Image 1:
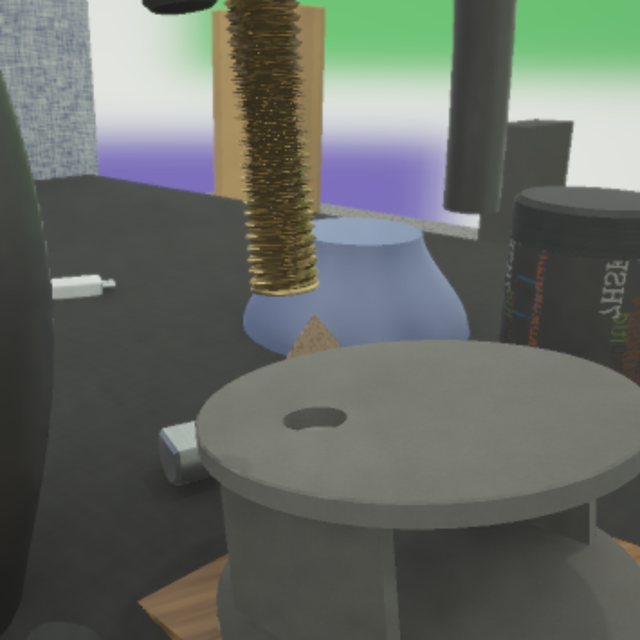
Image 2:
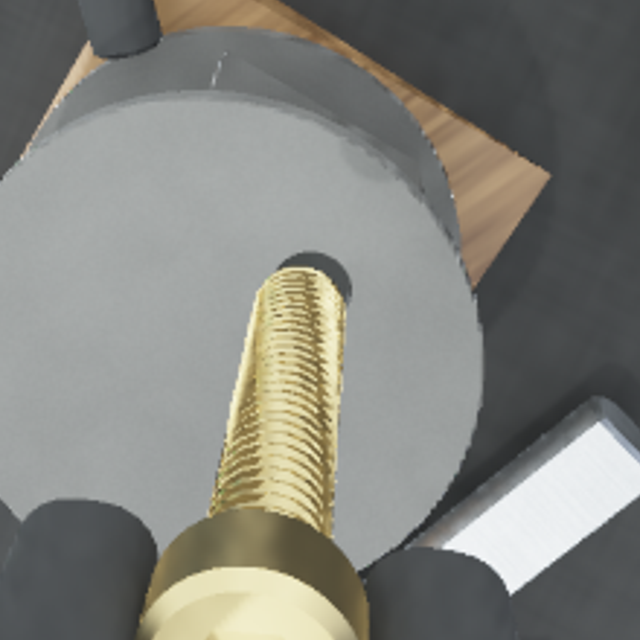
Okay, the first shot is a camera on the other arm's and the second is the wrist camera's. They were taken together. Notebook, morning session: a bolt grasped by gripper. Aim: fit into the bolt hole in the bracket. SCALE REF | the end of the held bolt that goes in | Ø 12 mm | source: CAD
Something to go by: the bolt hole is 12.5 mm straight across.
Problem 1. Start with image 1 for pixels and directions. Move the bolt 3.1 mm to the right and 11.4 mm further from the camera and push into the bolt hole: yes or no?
No. Tilt the bolt's rear end 2° further from the camera, pivoting on its tip. Then make that move, and guide it straight in.
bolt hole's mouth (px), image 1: [314, 418]
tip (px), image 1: [285, 288]
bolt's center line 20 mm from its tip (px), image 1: [275, 169]
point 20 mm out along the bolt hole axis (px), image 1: [305, 317]
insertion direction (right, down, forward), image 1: [0.09, 0.98, 0.18]
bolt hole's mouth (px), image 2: [311, 289]
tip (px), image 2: [300, 306]
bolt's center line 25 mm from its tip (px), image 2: [285, 411]
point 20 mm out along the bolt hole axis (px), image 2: [306, 358]
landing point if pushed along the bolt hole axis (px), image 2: [307, 217]
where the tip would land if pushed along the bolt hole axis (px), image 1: [299, 443]
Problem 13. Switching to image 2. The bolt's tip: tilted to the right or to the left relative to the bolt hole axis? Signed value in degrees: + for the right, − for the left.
1
